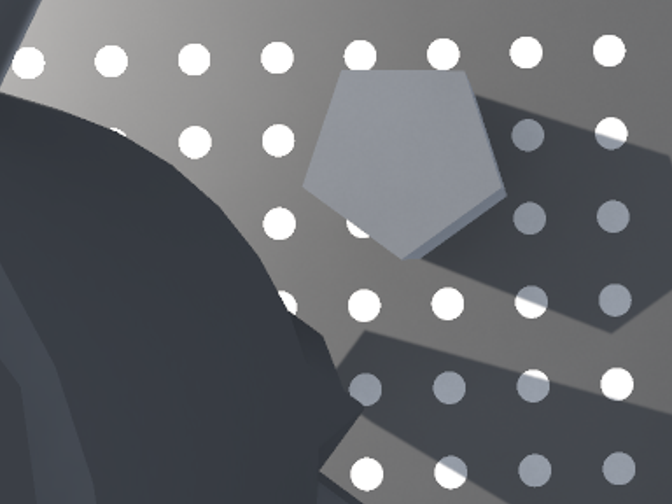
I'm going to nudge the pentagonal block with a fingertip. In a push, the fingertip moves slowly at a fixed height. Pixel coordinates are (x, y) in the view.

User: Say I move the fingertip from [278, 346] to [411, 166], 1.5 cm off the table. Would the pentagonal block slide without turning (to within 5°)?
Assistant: Yes
